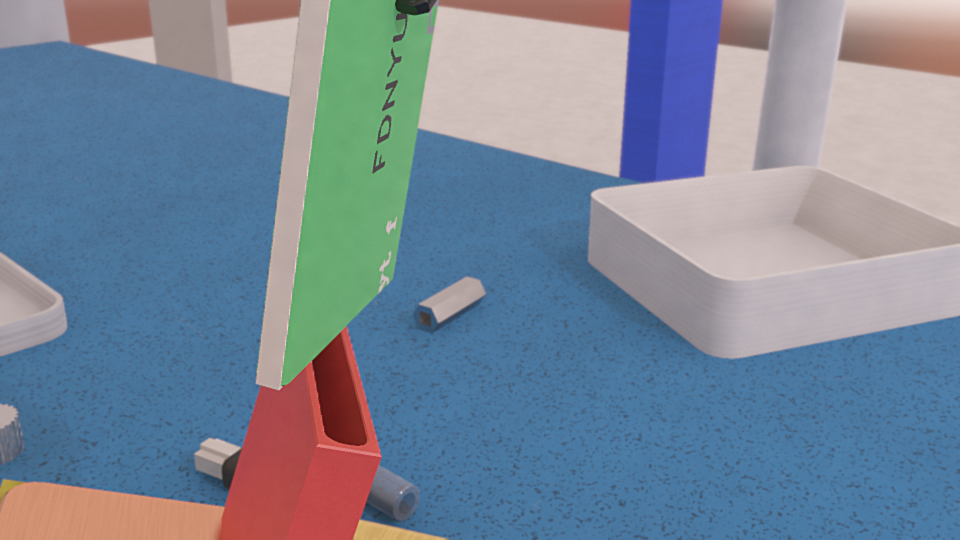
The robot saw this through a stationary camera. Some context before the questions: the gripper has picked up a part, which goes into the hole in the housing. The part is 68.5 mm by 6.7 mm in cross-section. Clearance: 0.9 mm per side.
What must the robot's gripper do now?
Swing the part's tail end 8 degrees to the right and 2 degrees further from the camera, pivoting on its tip. Turn it 27 degrees anticlockwise, as seen from its tail end. Move the part 1.5 mm to the right and 5.5 mm nearer to the camera. Then push it straight in.
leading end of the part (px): (333, 323)
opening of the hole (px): (329, 357)
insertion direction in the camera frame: [-0.32, 0.90, 0.30]
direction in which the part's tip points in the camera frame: [-0.18, 0.92, 0.34]
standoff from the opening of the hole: 5.7 mm
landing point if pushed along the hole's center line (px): (326, 345)
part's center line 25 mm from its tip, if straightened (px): (365, 219)
